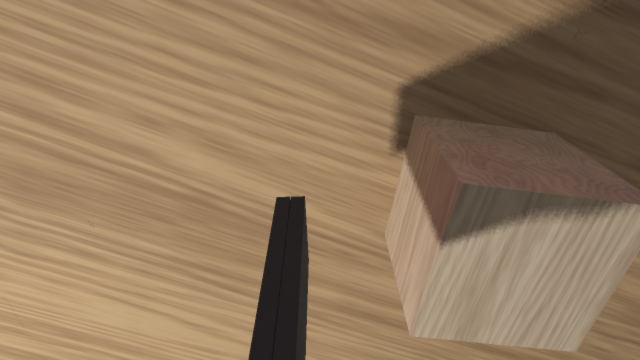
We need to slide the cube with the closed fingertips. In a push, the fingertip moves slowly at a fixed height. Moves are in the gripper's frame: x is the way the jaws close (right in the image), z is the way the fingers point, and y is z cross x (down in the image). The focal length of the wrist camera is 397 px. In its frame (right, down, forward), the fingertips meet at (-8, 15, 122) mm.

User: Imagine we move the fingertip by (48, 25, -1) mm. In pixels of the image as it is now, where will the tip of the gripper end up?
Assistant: (442, 286)

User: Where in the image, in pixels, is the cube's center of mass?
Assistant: (489, 224)

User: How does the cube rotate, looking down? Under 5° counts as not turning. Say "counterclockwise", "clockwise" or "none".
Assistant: counterclockwise

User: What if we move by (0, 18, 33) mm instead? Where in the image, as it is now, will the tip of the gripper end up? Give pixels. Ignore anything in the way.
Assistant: (301, 214)

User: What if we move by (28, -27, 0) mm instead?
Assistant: (388, 143)
